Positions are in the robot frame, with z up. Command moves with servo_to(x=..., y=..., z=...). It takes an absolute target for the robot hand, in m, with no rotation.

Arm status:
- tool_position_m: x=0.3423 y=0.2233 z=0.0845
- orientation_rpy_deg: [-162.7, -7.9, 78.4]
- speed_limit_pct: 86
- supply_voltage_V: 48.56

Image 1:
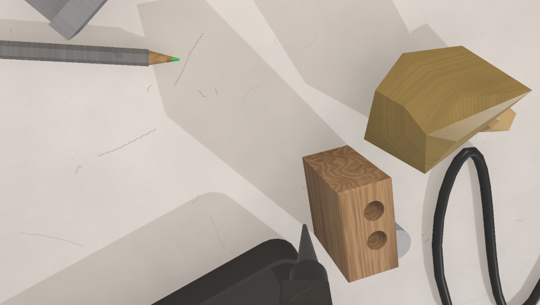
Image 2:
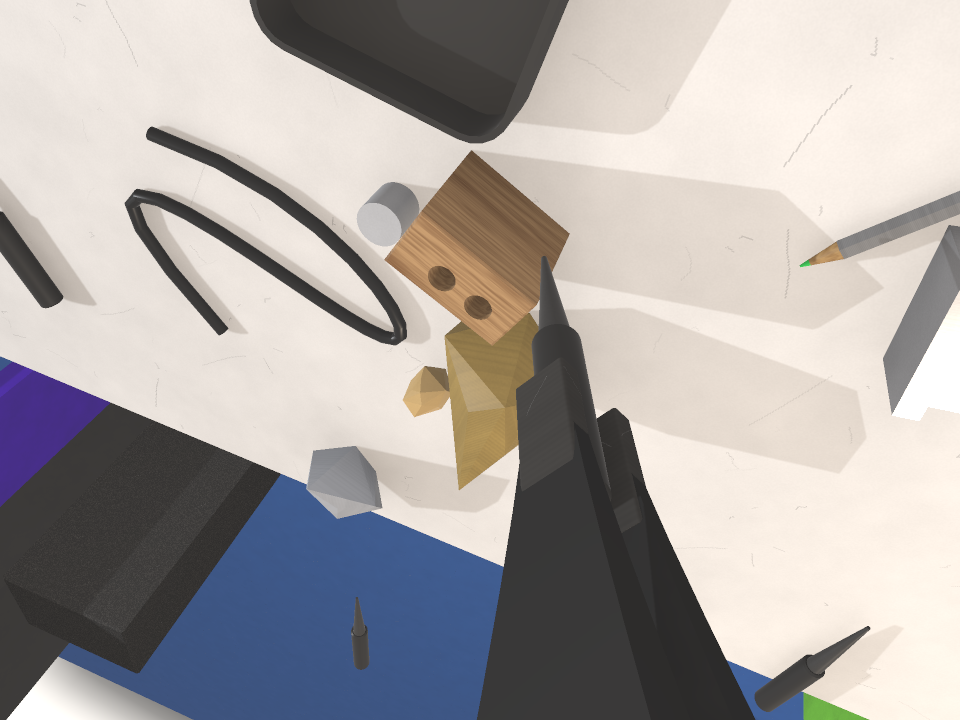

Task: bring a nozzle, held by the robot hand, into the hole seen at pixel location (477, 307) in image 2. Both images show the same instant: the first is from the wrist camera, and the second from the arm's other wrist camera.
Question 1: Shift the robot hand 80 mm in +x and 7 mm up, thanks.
servo_to(x=0.4223, y=0.2233, z=0.0915)

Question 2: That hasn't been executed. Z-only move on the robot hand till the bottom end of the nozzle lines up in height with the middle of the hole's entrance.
servo_to(x=0.3423, y=0.2233, z=0.0829)
